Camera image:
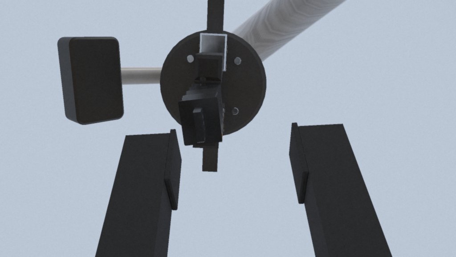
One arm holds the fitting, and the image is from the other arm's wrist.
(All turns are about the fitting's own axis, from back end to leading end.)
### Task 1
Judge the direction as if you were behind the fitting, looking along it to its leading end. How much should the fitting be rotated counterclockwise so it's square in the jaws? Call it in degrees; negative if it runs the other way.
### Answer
9
